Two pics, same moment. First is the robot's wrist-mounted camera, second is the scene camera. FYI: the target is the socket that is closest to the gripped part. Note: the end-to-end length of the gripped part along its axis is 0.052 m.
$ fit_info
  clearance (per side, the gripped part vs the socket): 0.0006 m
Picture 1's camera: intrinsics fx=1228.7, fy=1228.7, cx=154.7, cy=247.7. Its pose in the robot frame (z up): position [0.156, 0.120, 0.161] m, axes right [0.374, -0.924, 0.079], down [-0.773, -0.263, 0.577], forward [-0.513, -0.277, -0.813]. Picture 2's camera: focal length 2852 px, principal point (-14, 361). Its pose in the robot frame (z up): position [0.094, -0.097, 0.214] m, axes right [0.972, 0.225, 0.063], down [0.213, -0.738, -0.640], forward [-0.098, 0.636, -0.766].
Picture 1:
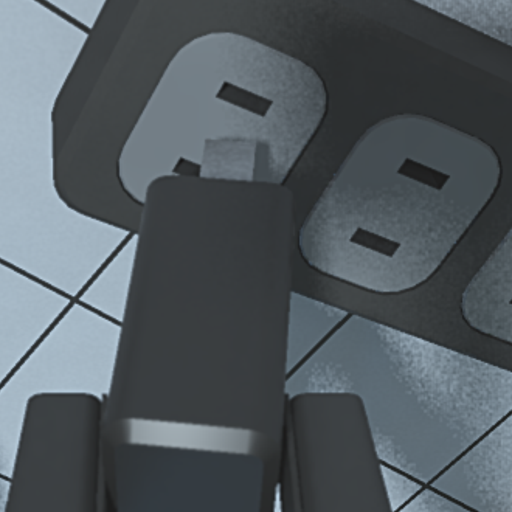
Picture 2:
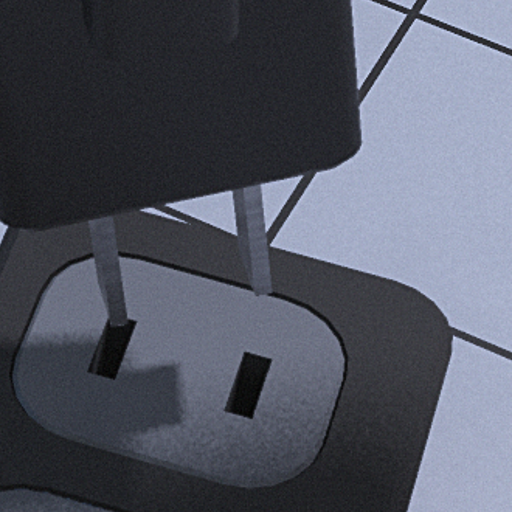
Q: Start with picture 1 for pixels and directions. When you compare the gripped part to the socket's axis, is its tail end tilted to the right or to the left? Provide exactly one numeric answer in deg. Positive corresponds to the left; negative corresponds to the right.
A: 14
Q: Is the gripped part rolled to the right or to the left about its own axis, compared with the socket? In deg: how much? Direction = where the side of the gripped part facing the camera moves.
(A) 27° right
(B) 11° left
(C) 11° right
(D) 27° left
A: D
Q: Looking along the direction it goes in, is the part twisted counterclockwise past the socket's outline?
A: Yes.
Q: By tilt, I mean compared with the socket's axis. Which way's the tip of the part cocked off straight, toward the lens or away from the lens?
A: Toward
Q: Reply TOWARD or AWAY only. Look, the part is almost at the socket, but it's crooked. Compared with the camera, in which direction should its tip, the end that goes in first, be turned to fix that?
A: AWAY
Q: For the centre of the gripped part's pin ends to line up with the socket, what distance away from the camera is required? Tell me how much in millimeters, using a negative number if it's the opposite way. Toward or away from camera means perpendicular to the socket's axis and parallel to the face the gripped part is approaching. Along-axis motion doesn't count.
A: -1
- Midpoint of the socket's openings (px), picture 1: (221, 137)
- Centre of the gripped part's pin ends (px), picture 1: (228, 180)
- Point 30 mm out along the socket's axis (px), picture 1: (253, 268)
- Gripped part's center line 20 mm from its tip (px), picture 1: (215, 295)
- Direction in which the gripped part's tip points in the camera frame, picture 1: [0.12, -0.71, 0.69]
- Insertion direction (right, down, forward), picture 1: [-0.08, -0.58, 0.81]
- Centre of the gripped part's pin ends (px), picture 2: (184, 291)
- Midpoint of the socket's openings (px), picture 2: (180, 365)
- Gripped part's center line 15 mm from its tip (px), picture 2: (166, 152)
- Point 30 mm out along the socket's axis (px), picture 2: (222, 130)
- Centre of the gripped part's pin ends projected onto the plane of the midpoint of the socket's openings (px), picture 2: (171, 363)
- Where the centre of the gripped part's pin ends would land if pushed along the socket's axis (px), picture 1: (219, 141)
